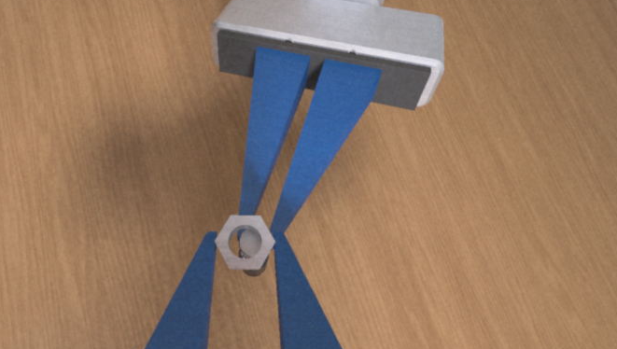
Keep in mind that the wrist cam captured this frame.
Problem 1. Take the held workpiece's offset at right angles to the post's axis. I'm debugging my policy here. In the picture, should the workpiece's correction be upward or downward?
Upward
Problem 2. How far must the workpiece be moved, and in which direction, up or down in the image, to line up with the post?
1.0 mm up
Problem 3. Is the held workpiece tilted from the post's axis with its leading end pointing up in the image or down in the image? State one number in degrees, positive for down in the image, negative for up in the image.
-2
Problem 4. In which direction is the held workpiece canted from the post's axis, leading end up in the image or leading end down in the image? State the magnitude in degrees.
Up, 2°
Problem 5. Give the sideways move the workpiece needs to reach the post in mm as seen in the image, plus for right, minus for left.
+2.6 mm
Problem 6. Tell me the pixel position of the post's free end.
[253, 241]
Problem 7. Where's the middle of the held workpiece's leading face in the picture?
[245, 244]
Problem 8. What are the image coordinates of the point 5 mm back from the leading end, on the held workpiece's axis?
[245, 242]
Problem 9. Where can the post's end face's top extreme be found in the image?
[253, 227]
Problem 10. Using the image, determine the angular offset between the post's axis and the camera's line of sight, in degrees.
8°
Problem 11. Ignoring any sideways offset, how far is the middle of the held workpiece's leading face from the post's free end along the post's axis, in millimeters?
Hard to tell from nearly end-on: about 0 to 5 mm. A look from the side would settle it.
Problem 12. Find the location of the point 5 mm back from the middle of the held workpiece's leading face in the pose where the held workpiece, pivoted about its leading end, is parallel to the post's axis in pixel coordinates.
[245, 242]
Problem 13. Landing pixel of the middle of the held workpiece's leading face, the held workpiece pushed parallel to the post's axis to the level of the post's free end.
[245, 244]
